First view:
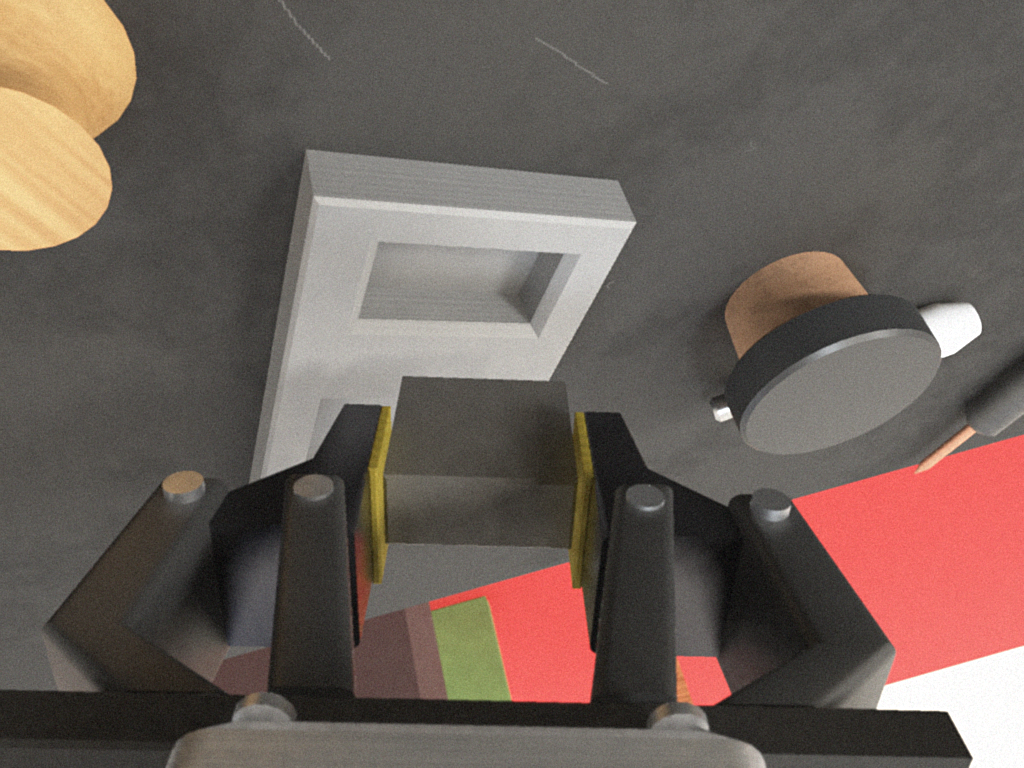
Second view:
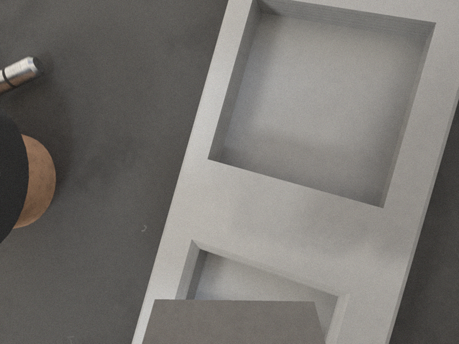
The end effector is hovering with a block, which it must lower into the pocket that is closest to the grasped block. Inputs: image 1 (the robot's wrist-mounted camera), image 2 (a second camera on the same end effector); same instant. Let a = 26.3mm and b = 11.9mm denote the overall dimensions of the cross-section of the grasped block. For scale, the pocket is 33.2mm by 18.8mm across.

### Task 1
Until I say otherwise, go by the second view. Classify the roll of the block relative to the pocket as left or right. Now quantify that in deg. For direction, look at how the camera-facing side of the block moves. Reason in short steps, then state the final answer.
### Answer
Across its leading end, its midline runs from (160,325) to (307,327)
Matched to the pocket, that would run from (161,312) to (304,339)
So it's rolled about 13° left
So: 13° left
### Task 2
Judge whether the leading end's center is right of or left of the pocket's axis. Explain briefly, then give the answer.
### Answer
Leading end at (234,326), pocket at (252,313)
Gap along the axis ≈ 21.8 mm
Pushed straight in, it lands at (257,296)
Its miss has a component of 4.9 px right
Scale that way ≈ 4.4 px/mm
Offset = 4.9 / 4.4 = 1.1 mm
So: Right
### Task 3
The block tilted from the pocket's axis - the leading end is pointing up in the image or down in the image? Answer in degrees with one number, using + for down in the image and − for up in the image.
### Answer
-25
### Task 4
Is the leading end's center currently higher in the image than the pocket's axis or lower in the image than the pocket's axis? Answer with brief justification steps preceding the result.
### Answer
Leading end at (234,326), pocket at (252,313)
Gap along the axis ≈ 21.8 mm
Pushed straight in, it lands at (257,296)
Its miss has a component of 17.3 px up in the image
Scale that way ≈ 4.55 px/mm
Offset = 17.3 / 4.55 = 3.8 mm
So: Higher
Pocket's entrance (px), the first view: (463,294)
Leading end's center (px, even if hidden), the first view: (483,408)
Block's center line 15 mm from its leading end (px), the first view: (481,459)
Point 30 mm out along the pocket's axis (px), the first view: (501,436)
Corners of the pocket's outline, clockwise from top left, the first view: (380,250), (567,261), (532,331), (359,327)
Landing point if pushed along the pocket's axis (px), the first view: (457,309)
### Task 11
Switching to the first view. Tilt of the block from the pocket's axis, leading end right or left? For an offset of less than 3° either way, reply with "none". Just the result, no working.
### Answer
Right
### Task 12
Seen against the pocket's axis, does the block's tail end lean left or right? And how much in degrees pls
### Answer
8° left
